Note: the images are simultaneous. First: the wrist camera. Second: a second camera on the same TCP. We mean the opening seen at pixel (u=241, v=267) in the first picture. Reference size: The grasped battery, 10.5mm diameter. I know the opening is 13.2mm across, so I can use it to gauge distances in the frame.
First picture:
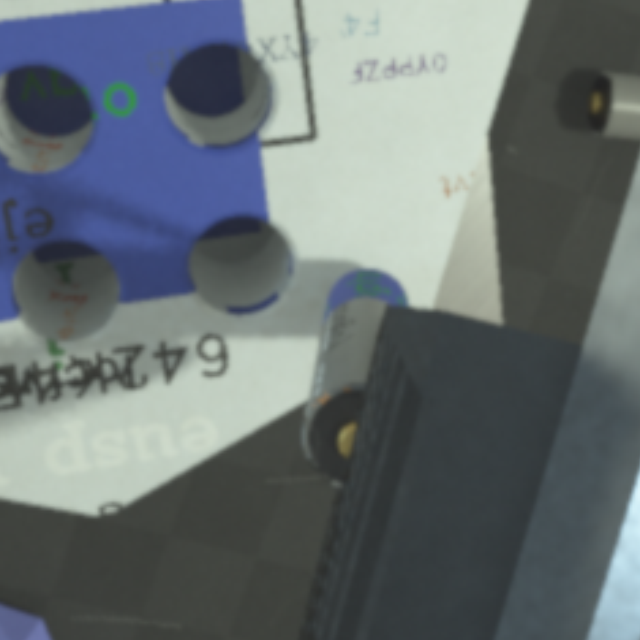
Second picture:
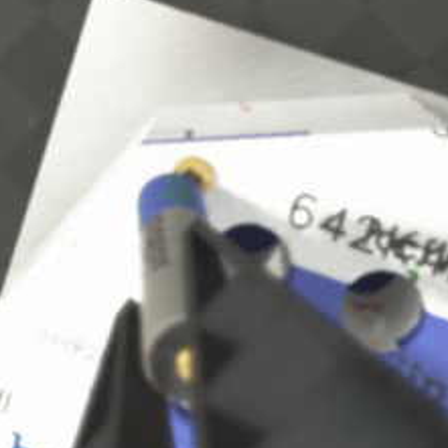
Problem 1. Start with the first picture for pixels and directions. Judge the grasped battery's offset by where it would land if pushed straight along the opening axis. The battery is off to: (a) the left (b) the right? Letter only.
b
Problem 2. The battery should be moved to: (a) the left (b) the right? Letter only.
a
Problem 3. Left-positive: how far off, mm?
-13 mm
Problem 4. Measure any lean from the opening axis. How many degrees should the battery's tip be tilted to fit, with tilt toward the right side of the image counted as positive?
-9°
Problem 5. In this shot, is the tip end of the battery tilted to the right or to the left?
It's tilted to the right.
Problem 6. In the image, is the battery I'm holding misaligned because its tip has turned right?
Yes
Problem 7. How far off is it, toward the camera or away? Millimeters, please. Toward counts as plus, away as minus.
-10 mm
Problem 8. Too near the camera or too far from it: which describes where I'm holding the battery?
Too far from it.
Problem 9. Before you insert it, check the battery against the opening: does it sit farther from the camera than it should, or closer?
Farther
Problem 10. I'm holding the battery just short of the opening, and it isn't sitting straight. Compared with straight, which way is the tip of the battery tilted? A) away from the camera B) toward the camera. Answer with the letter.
A
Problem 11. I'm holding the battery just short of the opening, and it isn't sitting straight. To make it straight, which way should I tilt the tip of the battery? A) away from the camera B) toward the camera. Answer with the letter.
B
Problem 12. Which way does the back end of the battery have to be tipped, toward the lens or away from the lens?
Away from the lens
